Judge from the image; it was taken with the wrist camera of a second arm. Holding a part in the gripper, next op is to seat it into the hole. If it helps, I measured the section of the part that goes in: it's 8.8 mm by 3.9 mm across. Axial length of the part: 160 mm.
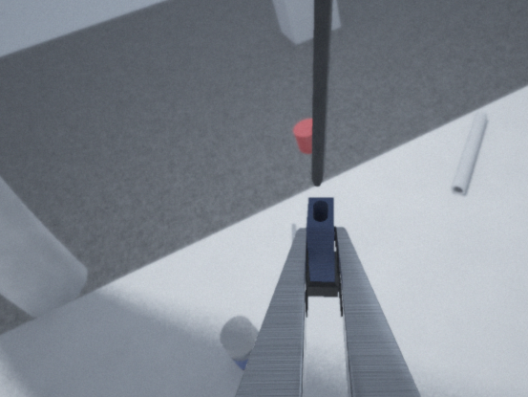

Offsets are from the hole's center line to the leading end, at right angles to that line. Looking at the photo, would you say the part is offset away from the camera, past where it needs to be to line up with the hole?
No
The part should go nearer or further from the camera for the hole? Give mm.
Further, 6.9 mm.
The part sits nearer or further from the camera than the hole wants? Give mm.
Nearer, 6.9 mm.
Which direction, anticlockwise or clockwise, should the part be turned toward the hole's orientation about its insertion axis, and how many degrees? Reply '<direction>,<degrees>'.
anticlockwise,6.5
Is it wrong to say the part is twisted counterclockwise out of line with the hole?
Yes
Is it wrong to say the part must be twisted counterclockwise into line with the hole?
No
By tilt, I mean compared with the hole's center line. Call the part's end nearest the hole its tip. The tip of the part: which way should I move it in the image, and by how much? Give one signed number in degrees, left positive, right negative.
-3.1°
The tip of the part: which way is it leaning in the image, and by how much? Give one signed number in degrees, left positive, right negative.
3.1°
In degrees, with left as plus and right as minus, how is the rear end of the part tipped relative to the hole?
-3.1°
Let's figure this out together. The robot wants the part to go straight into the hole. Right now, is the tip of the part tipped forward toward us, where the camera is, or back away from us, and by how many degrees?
Back away from us, 2.1 degrees.
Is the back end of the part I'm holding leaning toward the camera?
Yes.
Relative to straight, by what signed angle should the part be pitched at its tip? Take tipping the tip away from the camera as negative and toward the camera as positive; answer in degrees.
+2.1°
